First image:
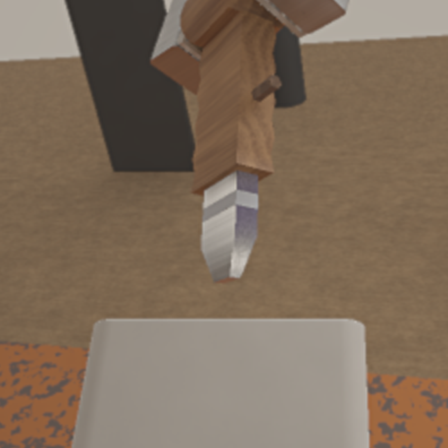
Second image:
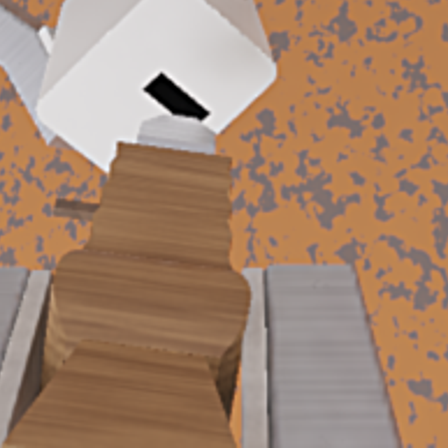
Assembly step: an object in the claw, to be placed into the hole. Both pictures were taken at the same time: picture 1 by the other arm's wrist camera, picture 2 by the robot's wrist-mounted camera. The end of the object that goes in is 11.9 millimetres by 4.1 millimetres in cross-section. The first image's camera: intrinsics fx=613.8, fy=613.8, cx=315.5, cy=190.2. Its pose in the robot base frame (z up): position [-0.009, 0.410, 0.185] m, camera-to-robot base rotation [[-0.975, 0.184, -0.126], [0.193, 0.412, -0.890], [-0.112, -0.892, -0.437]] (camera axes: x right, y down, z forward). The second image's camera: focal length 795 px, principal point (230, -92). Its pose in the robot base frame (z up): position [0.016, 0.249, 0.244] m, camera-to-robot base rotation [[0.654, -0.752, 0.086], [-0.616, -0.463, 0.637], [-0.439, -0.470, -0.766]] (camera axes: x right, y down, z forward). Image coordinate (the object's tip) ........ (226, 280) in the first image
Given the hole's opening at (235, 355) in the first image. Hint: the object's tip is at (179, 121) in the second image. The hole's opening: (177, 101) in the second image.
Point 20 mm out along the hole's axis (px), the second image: (181, 165)
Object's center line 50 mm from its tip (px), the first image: (237, 26)
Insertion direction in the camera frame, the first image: [0.00, 0.87, -0.50]
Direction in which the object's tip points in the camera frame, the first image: [0.01, 0.94, -0.35]
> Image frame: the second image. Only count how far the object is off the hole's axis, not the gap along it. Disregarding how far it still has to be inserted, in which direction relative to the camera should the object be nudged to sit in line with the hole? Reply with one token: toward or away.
away
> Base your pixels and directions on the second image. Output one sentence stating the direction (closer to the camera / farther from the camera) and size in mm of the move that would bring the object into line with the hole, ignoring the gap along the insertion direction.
Move it 2.9 mm farther from the camera.
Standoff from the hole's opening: 11.9 mm
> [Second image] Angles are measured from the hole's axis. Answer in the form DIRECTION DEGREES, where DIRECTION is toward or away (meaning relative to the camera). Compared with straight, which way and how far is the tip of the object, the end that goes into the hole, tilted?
away 7
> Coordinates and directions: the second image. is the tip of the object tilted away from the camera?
yes
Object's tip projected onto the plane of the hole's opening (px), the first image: (221, 351)
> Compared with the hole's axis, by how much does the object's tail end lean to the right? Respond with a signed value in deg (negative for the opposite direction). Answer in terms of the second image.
-6
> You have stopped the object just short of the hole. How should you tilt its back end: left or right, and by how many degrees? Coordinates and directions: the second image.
Right, 6°
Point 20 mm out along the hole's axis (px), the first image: (243, 241)
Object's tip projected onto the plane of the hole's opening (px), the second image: (176, 87)
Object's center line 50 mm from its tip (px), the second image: (148, 320)
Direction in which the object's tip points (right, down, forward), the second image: [0.00, -0.16, 0.99]
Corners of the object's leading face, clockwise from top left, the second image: (164, 114), (196, 118), (194, 129), (162, 124)
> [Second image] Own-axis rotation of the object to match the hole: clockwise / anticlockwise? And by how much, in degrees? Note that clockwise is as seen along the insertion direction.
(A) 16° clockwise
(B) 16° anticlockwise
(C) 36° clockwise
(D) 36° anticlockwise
C
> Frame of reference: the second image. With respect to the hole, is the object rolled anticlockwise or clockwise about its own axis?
Anticlockwise
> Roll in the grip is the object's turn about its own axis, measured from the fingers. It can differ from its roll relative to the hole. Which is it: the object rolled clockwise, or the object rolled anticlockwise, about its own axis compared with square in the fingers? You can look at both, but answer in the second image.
Clockwise
